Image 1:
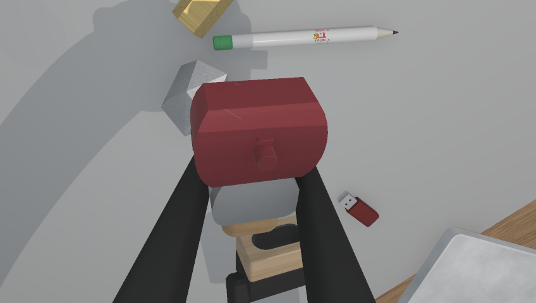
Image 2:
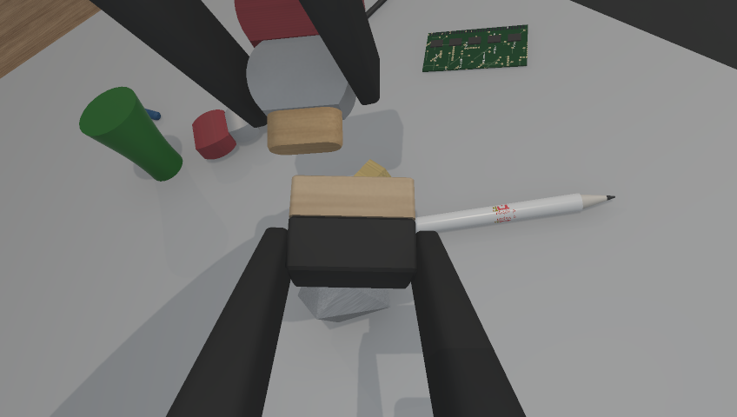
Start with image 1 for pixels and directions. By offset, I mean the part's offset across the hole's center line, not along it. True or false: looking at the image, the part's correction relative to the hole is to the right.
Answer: True

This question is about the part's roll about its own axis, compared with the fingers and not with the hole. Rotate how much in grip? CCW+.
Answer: -14°

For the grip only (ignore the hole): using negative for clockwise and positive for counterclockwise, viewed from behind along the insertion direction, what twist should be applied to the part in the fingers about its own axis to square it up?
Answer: -14°

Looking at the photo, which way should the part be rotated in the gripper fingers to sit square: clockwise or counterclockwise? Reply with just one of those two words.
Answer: clockwise

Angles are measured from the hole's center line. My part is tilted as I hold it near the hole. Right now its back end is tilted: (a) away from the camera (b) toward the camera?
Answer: b

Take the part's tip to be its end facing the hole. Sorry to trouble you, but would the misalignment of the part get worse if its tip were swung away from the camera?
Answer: Yes

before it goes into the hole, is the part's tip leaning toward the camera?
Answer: no

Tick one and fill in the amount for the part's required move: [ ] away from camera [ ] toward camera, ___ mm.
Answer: Away from camera, 7.0 mm

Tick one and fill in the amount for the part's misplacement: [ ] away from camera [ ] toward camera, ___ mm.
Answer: Toward camera, 7.0 mm

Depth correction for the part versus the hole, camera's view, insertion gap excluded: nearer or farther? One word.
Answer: farther

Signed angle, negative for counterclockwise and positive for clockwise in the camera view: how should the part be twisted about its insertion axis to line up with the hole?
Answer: -8°

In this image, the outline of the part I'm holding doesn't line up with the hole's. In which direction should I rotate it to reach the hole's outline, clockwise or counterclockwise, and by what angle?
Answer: Counterclockwise, 8°.

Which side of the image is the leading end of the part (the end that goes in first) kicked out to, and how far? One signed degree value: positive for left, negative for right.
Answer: 2°

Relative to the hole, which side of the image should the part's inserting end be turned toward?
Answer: Right

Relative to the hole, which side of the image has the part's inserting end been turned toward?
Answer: Left
